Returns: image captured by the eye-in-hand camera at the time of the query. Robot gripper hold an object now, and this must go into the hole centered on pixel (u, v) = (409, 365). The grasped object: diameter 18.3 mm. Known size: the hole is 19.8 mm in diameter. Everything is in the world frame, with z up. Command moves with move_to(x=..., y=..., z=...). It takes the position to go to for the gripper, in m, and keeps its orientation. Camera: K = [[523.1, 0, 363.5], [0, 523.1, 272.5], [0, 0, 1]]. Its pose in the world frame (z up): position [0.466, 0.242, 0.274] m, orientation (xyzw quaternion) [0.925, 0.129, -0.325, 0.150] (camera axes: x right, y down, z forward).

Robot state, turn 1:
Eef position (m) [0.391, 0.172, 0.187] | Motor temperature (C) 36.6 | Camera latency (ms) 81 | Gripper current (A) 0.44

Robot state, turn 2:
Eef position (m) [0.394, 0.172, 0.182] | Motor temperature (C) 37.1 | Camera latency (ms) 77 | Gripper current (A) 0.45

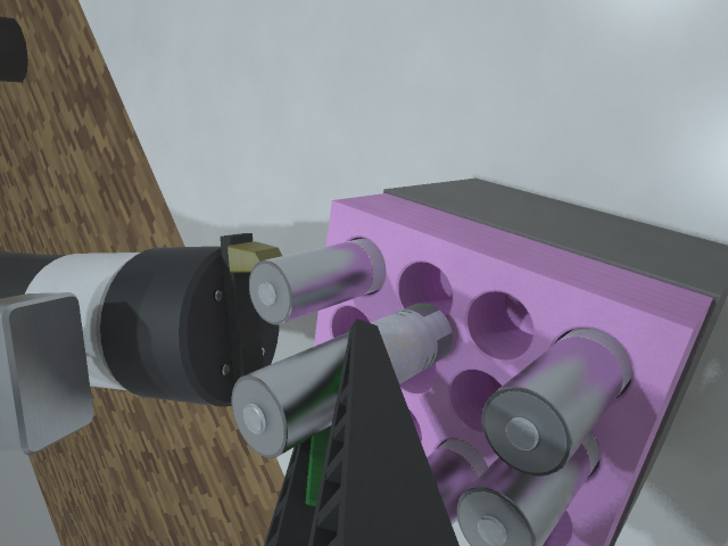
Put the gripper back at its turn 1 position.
move_to(x=0.391, y=0.172, z=0.187)
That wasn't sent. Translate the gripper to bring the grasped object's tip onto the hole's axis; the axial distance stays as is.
move_to(x=0.389, y=0.157, z=0.182)
